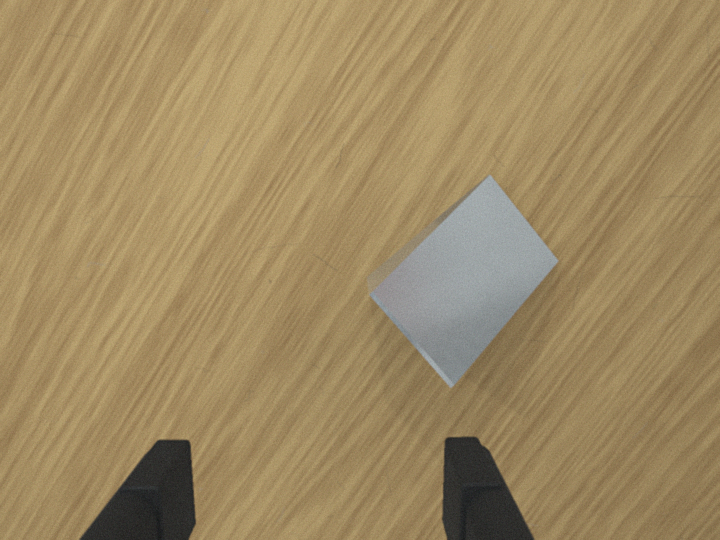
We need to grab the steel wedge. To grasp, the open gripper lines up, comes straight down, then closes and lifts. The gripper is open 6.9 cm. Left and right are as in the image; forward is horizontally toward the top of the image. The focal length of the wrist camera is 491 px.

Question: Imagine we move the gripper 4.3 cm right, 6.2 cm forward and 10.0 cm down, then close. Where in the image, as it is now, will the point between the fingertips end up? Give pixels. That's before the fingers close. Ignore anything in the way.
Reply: (426, 226)

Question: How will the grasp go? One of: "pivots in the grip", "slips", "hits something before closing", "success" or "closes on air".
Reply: hits something before closing
